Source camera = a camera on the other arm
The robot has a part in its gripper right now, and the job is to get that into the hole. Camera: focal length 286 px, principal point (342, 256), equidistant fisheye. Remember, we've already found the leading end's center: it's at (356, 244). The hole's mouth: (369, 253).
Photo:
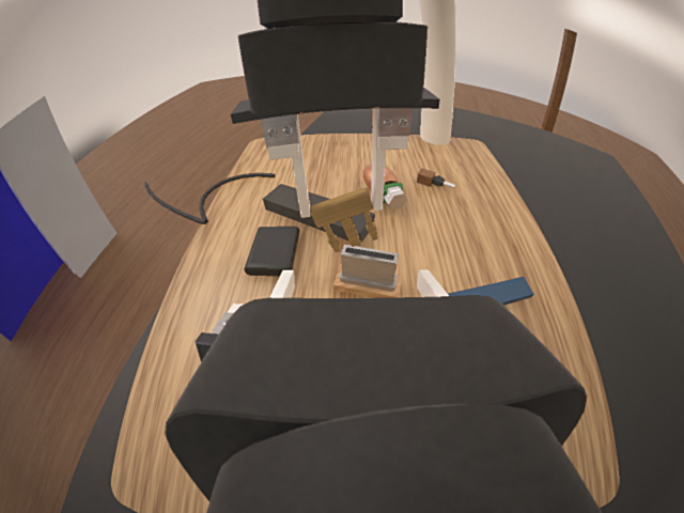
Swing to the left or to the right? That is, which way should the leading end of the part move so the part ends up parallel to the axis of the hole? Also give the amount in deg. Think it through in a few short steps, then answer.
Leading end at (356, 244)
30 mm back along its center line: (342, 210)
If it were straight, that would be at (355, 211)
The difference has a component of 13.7 px to the left
At about 1.56 px/mm, that's 13.7 / 1.56 = 8.8 mm
Its tail end leans asin(8.8 / 30) = 17° that way, so its leading end points to the right
=> Left, 17°
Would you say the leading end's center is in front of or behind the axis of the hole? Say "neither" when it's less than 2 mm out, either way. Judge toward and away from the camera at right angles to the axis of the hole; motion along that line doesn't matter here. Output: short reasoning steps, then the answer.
Leading end at (356, 244), hole at (369, 253)
Gap along the axis ≈ 6.1 mm
Pushed straight in, it lands at (356, 249)
Its miss has a component of 3.5 px away from the viewer
Scale that way ≈ 1.03 px/mm
Offset = 3.5 / 1.03 = 3.4 mm
=> Behind
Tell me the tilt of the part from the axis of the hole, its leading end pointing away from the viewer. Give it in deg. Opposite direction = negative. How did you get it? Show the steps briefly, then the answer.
Leading end at (356, 244)
30 mm back along its center line: (342, 210)
If it were straight, that would be at (355, 211)
The difference has a component of 2.6 px away from the viewer
At about 0.99 px/mm, that's 2.6 / 0.99 = 2.6 mm
Its tail end leans asin(2.6 / 30) = 5° that way, so its leading end points toward the viewer
=> -5
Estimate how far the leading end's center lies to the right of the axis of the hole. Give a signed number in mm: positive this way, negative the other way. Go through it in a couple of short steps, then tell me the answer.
Leading end at (356, 244), hole at (369, 253)
Gap along the axis ≈ 6.1 mm
Pushed straight in, it lands at (356, 249)
Its miss has a component of 13.6 px to the left
Scale that way ≈ 1.39 px/mm
Offset = 13.6 / 1.39 = 9.8 mm
=> -9.8
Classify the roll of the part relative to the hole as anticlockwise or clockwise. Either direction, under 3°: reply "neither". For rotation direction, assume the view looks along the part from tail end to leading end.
Anticlockwise
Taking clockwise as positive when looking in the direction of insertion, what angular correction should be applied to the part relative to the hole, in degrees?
21°
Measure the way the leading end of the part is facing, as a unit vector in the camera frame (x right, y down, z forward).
[0.33, 0.70, 0.63]
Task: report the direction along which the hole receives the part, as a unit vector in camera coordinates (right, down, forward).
[0.04, 0.66, 0.75]
